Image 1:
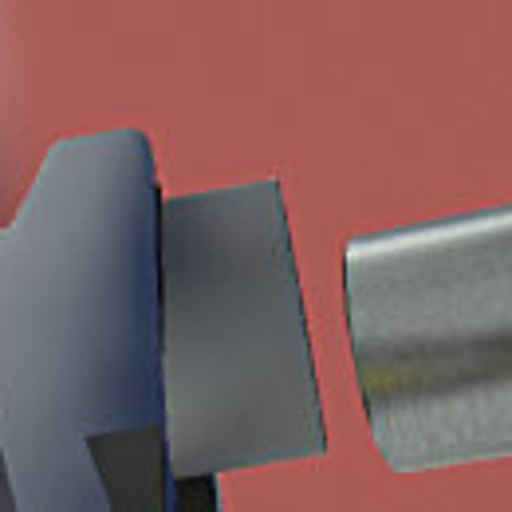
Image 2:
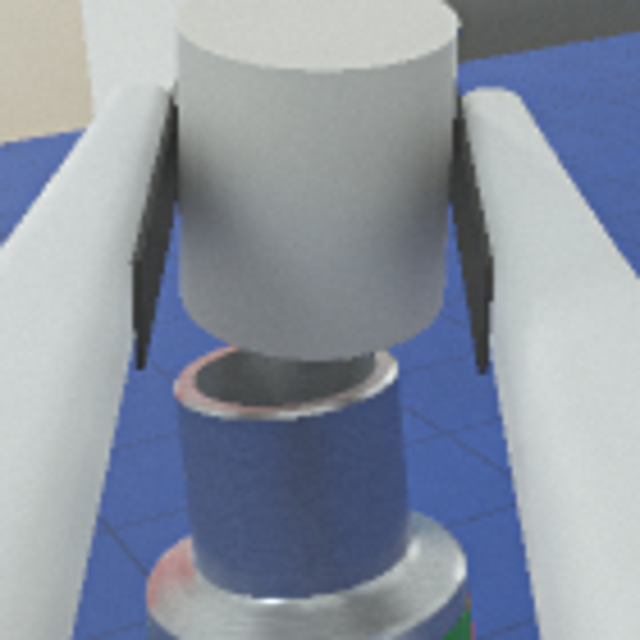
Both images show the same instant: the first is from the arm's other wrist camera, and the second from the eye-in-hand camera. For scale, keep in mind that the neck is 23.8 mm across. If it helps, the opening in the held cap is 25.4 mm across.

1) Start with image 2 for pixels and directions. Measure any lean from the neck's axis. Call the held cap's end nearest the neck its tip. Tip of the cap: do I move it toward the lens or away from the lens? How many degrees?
Toward the lens, 12°

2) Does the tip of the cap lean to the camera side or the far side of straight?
It leans to the far side, by 12°.

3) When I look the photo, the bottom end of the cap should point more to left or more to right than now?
right

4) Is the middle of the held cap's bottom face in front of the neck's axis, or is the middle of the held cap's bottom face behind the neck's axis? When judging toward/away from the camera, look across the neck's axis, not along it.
Behind

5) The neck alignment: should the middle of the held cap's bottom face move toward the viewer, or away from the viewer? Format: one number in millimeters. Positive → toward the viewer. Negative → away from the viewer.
4.7
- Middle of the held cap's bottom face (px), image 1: (302, 315)
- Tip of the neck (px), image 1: (374, 354)
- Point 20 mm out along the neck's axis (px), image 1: (182, 390)
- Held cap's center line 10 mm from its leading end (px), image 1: (205, 332)
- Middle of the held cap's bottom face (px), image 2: (312, 291)
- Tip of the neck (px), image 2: (285, 370)
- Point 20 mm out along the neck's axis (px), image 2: (267, 187)
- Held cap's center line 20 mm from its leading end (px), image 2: (315, 121)
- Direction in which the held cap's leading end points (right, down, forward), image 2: [-0.02, 0.92, 0.40]
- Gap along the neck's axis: 6.9 mm
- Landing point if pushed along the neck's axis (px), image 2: (318, 351)
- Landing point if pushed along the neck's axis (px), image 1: (369, 302)
